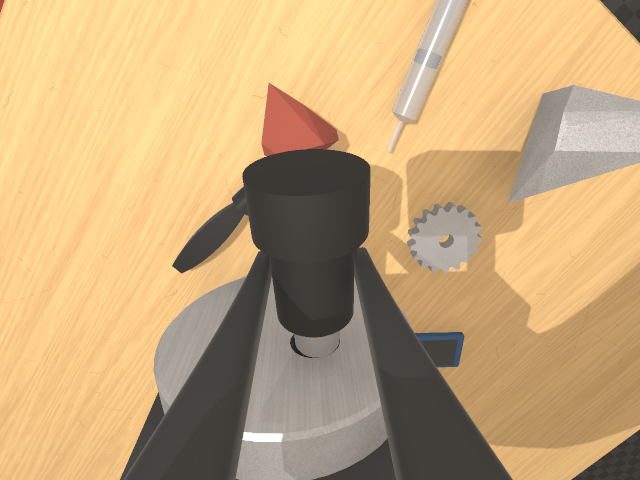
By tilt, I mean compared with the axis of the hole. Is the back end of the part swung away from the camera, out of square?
No

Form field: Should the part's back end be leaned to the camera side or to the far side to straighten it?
The back end should be leaned 7° to the far side.

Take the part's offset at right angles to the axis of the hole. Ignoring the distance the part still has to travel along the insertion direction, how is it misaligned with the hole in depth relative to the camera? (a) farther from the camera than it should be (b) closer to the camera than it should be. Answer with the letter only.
b

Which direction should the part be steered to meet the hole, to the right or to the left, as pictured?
It should be steered to the left.

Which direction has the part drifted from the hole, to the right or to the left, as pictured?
It has drifted to the right.

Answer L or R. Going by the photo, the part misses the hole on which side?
R
